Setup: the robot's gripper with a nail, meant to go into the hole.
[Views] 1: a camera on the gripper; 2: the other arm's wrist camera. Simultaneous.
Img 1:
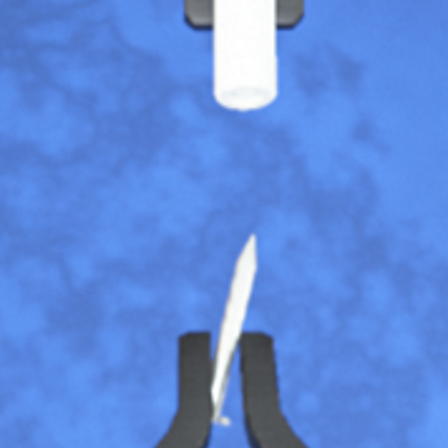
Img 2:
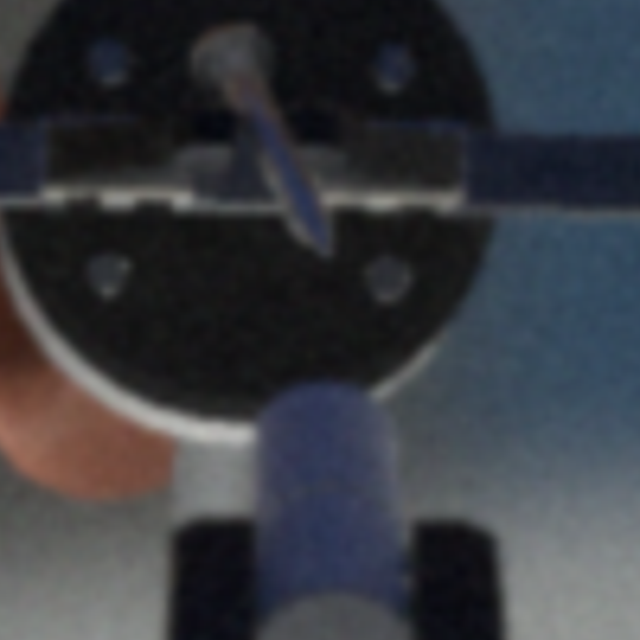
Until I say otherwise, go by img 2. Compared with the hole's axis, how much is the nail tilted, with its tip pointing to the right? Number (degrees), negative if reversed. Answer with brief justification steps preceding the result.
Tip at (327, 252)
30 mm back along its center line: (242, 85)
If it were straight, that would be at (316, 83)
The difference has a component of 74.5 px to the left
At about 10.43 px/mm, that's 74.5 / 10.43 = 7.1 mm
Its rear end leans asin(7.1 / 30) = 14° that way, so its tip points to the right
Answer: 14
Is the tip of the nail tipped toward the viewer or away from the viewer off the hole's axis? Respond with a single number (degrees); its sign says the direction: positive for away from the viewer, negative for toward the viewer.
1
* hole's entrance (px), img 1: (245, 97)
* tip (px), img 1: (253, 236)
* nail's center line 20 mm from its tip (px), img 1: (227, 341)
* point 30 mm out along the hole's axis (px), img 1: (246, 255)
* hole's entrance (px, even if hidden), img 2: (322, 437)
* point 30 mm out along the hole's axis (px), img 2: (312, 228)
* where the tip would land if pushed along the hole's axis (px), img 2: (338, 439)
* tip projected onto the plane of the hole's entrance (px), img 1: (252, 96)
